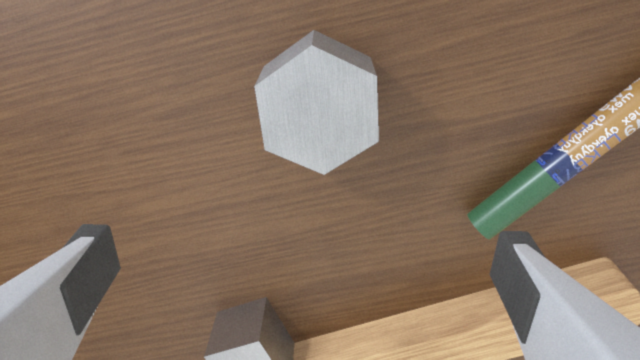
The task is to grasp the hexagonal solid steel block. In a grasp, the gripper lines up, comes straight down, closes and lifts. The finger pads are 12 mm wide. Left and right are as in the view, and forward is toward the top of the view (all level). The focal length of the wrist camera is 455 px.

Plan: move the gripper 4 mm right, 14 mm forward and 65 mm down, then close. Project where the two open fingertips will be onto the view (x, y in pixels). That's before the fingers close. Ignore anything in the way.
(189, 113) and (457, 116)

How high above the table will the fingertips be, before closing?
32 mm

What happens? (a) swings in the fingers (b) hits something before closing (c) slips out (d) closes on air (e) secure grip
d

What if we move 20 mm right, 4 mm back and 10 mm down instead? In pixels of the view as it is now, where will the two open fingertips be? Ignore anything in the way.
(203, 239) and (550, 244)

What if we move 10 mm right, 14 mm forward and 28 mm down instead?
(176, 155) and (505, 160)
